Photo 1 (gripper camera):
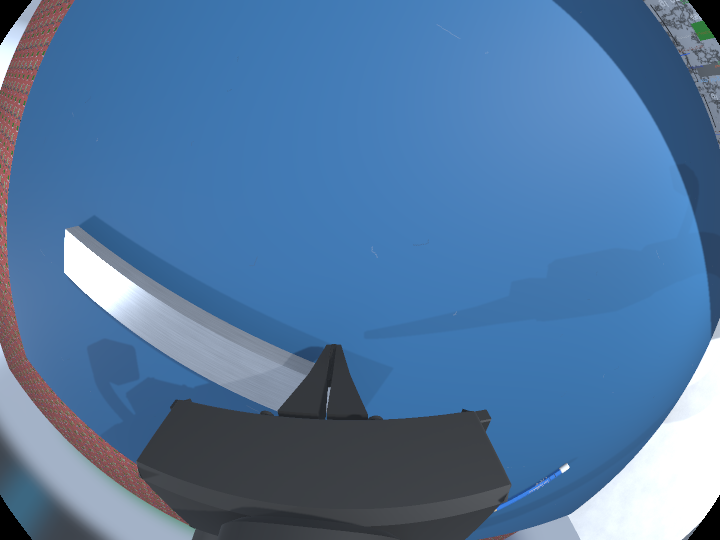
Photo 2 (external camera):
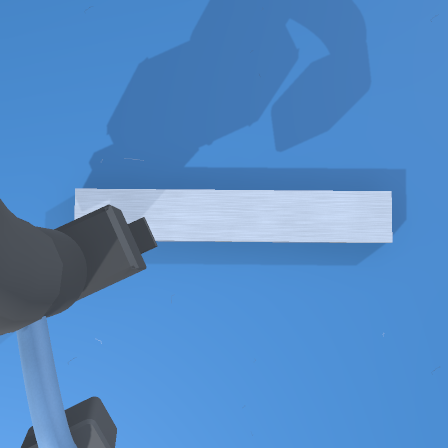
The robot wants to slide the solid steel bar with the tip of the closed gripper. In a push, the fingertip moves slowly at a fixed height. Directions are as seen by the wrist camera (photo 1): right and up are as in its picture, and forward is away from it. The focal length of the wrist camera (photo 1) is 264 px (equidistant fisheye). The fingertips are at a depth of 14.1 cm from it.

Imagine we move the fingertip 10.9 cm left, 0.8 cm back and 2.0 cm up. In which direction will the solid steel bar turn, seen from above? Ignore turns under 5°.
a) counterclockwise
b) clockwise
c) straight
c
